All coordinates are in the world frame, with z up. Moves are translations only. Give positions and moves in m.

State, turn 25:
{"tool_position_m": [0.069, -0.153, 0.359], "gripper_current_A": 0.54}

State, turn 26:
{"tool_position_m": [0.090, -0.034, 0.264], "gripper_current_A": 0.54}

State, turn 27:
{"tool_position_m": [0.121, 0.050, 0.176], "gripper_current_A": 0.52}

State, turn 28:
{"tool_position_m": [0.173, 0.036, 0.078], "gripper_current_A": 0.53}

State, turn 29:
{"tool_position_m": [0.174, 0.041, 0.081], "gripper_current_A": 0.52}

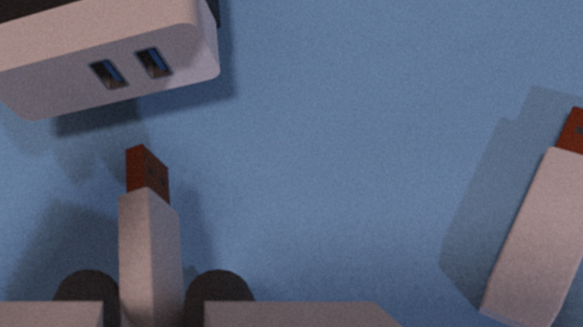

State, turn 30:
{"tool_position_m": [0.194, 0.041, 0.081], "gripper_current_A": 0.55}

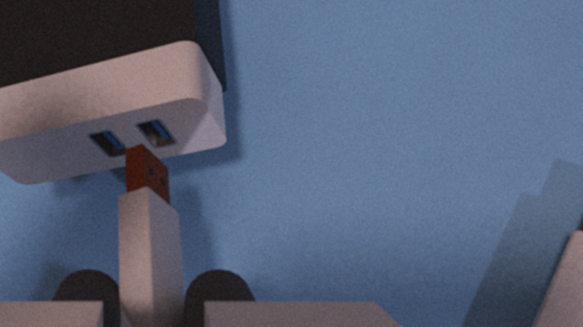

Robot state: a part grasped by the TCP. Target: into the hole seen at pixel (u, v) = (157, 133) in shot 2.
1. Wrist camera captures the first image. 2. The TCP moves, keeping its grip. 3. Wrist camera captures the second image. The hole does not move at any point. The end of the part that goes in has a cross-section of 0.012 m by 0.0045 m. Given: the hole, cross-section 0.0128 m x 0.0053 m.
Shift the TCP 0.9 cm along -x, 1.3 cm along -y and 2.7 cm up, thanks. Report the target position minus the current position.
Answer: [-0.009, -0.013, 0.027]
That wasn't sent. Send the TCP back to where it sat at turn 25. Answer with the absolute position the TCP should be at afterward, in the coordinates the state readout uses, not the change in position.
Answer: [0.069, -0.153, 0.359]
